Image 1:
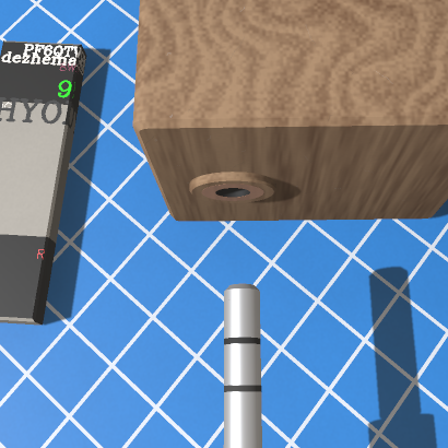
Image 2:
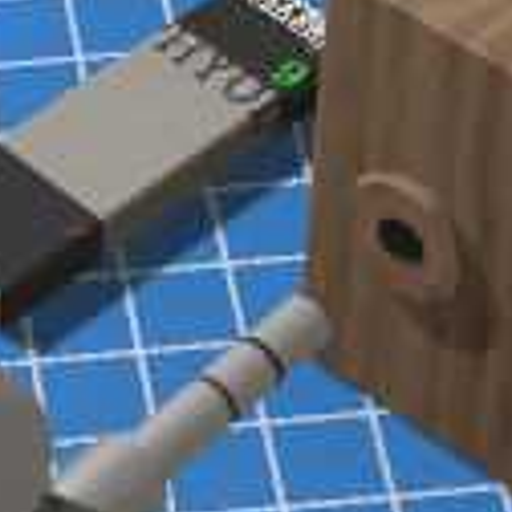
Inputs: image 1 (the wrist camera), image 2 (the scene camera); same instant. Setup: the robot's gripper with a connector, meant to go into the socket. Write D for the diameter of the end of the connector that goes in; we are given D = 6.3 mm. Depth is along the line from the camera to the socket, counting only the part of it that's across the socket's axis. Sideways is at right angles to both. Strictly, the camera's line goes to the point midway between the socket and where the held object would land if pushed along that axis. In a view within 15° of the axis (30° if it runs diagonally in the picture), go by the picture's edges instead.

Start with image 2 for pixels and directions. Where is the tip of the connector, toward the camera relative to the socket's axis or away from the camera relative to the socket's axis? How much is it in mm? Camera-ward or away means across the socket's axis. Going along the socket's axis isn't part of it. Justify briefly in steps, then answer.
Image 2: tip at (313, 315), socket at (401, 242)
Image 1: tip at (241, 285), socket at (232, 192)
Let g be the gap along the axis, d the offset away from image 2's camera, and s the offset downward in image 2
s ≈ -0.3 mm
In image 2 it looks 12.4 mm out along the axis: 0.82 g + 0.57 d = 12.4
In image 1 it looks 1.6 mm across the axis (right is positive): -0.44 d + 0.9 s = 1.6
Solving: g = 18.1 mm, d = -4.2 mm
Final answer: 4.2 mm toward

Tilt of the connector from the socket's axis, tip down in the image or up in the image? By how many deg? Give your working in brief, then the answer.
Tip at (313, 315)
30 mm back along its center line: (131, 472)
If it were straight, that would be at (131, 472)
The difference has a component of 0.0 px up in the image
At about 9.63 px/mm, that's 0.0 / 9.63 = 0.0 mm
Its back end leans asin(0.0 / 30) = 0° that way
Final answer: 0°

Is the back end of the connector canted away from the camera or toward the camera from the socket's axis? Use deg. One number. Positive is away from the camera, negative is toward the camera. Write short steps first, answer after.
Tip at (313, 315)
30 mm back along its center line: (131, 472)
If it were straight, that would be at (131, 472)
The difference has a component of 0.0 px away from the camera
At about 4.68 px/mm, that's 0.0 / 4.68 = 0.0 mm
Its back end leans asin(0.0 / 30) = 0° that way
Final answer: 0
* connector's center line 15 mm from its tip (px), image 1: (242, 376)
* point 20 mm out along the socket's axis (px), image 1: (233, 299)
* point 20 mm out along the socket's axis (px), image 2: (288, 340)
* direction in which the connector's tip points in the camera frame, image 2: [0.69, -0.52, 0.50]
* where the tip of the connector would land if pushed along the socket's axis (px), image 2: (416, 225)
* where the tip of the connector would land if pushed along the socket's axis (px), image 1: (241, 186)

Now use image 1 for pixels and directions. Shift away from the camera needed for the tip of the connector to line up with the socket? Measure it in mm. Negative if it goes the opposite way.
+4.0
